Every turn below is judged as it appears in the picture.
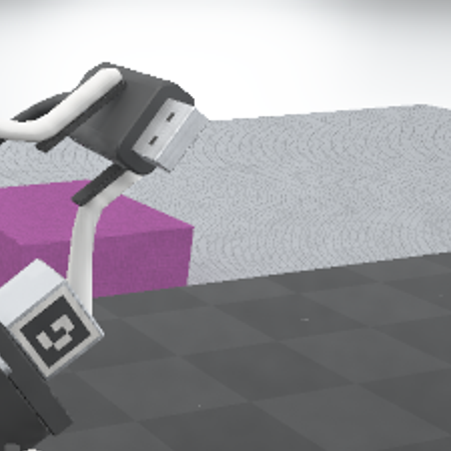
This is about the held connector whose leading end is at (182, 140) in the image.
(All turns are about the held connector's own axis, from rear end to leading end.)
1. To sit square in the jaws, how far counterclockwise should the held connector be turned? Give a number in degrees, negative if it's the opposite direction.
-17.9
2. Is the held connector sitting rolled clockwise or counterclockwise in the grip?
counterclockwise
